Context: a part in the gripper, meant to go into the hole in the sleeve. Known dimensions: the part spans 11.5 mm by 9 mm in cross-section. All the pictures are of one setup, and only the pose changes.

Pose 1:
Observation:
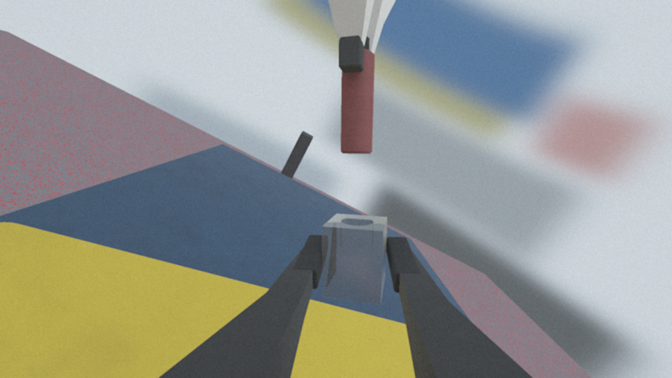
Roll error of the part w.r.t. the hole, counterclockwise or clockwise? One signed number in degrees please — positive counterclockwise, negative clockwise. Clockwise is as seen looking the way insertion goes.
16
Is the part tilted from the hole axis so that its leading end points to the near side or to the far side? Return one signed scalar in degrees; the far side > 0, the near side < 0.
0
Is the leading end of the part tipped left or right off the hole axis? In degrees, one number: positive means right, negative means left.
0
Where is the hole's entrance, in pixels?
[357, 221]
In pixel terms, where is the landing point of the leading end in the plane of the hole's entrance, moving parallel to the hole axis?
[354, 225]

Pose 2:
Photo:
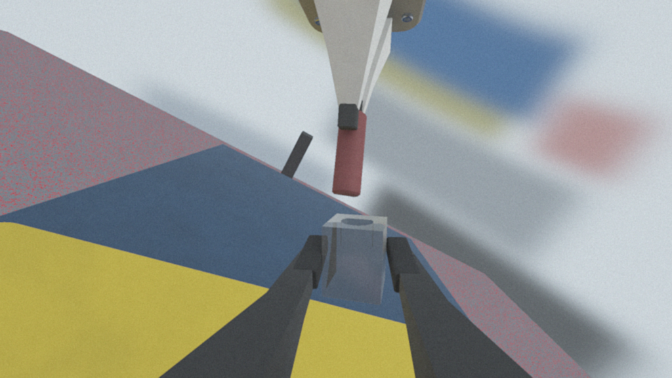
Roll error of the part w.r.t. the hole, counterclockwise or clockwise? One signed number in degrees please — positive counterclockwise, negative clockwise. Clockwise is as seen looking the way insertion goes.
32
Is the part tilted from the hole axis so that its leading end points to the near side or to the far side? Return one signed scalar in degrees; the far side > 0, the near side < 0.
-19
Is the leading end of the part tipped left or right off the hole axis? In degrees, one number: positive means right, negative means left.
-4
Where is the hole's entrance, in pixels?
[357, 221]
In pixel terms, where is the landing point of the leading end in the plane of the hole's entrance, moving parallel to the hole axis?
[345, 221]
